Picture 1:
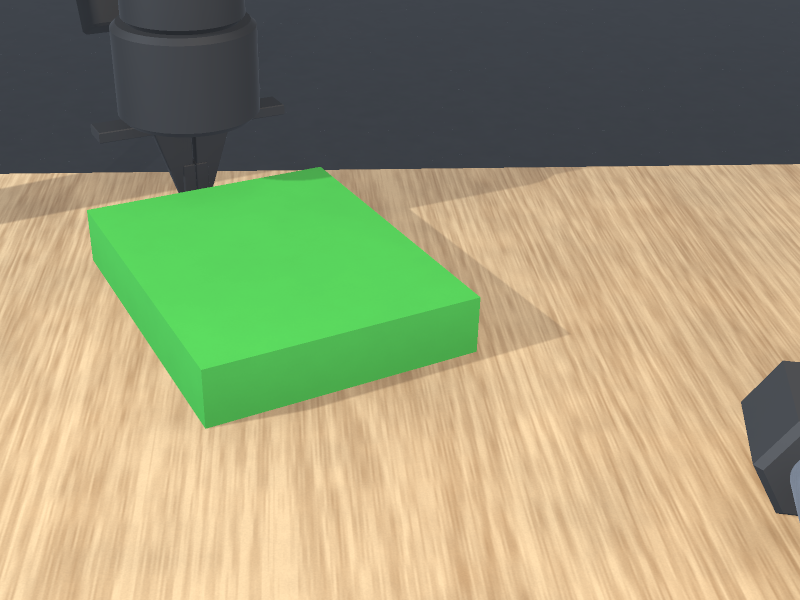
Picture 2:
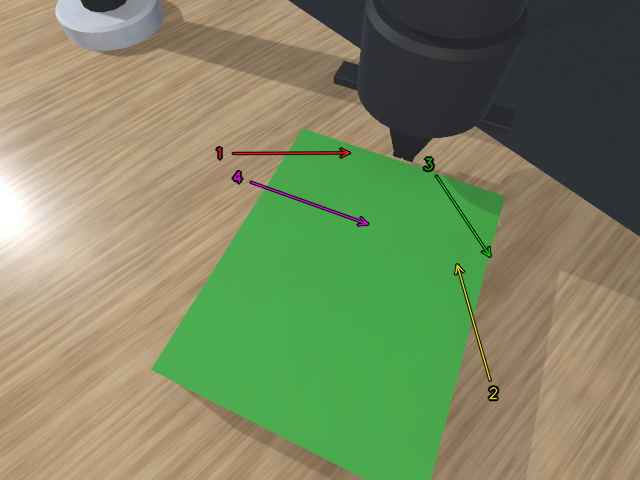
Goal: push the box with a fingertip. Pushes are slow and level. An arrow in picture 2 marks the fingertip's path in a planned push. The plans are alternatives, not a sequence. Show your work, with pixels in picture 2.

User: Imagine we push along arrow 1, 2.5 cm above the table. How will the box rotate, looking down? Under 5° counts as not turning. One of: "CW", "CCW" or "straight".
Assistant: Center of mass: (346, 283)
Path: (233, 153) to (348, 152)
Looking along the push, its line passes 8.9 cm left of the center of mass.
Pushing on the left turns it clockwise.
Answer: CW

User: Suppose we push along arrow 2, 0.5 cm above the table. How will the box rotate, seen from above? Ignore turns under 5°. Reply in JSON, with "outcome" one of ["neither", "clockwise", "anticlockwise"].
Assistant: Center of mass: (346, 283)
Path: (490, 380) to (457, 265)
Looking along the push, its line passes 7.2 cm right of the center of mass.
Pushing on the right turns it counterclockwise.
Answer: {"outcome": "anticlockwise"}
